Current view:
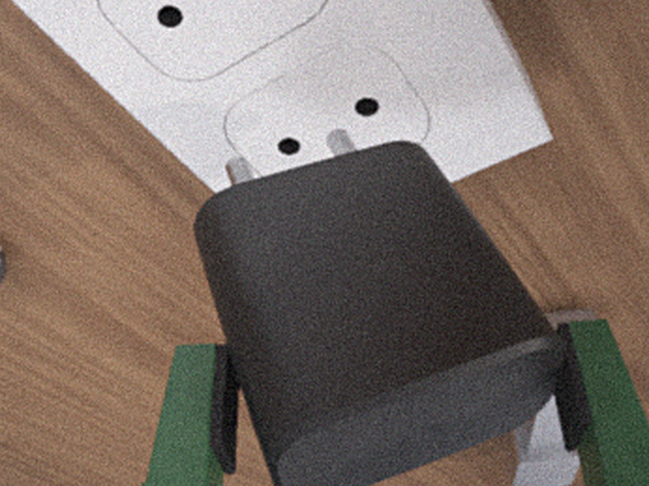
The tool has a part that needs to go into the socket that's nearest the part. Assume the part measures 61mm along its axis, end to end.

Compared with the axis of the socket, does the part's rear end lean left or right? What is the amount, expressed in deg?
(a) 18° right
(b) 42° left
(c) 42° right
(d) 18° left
a
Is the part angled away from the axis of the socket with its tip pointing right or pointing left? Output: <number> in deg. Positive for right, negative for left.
-18
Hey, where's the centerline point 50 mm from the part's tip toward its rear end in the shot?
[393, 362]
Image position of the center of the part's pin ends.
[286, 150]
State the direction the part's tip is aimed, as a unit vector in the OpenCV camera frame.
[-0.36, -0.70, 0.62]
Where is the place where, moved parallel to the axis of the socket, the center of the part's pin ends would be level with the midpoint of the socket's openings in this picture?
[289, 97]
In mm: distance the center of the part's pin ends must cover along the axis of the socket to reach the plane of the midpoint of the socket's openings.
16.2 mm
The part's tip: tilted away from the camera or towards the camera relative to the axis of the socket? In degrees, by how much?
Away, 5°
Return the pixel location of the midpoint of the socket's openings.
[327, 127]
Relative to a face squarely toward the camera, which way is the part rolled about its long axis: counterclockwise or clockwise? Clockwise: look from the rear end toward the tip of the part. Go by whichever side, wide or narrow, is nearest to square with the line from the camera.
Clockwise
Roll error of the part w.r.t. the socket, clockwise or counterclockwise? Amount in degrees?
Clockwise, 29°
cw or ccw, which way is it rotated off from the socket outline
cw
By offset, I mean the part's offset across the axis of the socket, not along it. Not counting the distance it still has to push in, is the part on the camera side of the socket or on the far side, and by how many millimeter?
On the camera side, 7.5 mm.
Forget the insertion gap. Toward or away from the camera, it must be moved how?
Away from the camera
